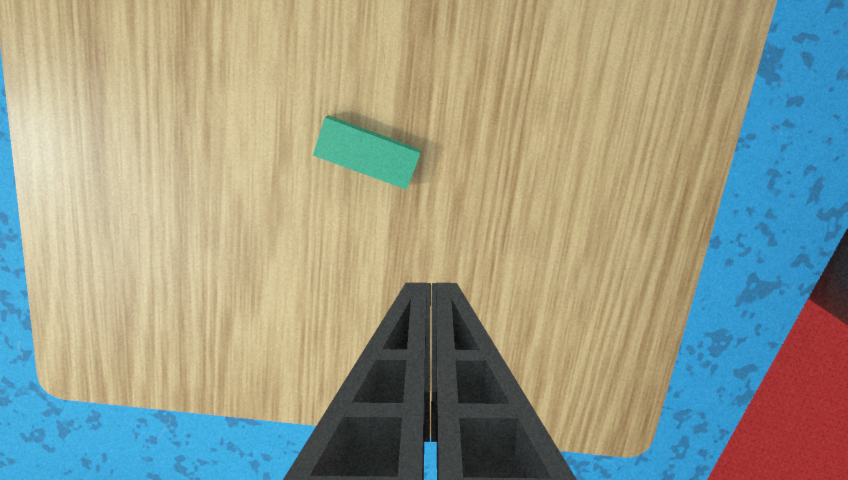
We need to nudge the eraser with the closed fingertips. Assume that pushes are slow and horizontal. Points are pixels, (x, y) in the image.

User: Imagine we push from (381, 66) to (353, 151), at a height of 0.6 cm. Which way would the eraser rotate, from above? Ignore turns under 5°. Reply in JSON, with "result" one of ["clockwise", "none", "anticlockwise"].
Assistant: {"result": "anticlockwise"}
